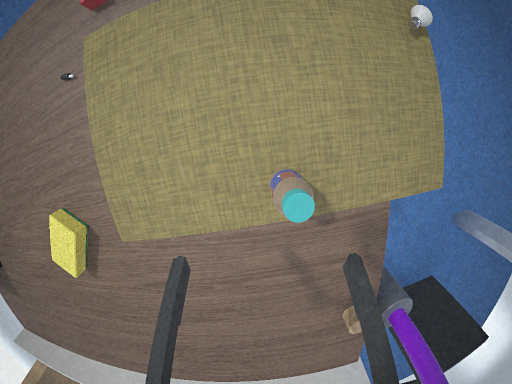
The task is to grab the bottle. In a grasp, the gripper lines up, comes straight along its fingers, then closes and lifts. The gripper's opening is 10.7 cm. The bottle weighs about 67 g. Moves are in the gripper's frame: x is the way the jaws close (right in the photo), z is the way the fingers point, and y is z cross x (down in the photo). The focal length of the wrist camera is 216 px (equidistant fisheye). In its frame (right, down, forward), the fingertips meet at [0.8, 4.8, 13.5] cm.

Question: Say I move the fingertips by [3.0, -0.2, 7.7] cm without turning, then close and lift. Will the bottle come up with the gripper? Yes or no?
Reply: Yes
